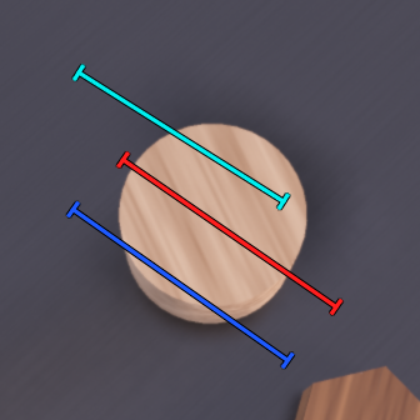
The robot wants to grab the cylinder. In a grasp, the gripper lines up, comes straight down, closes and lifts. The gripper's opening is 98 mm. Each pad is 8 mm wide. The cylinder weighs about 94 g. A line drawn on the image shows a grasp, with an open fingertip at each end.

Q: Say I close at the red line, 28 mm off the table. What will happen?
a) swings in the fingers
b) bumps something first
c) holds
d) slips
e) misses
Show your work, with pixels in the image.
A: Open fingertips: (123, 159) and (336, 307)
Way in: clear.
The fingers overlap it by 15 mm from their tips.
Width at the pads: 68 mm
Once gripped, the pads press on it head-on.
Weight: about 94 g
Center of mass: (211, 226), 1 mm horizontally from the middle of where it's gripped
The pads can hold that.
Answer: c
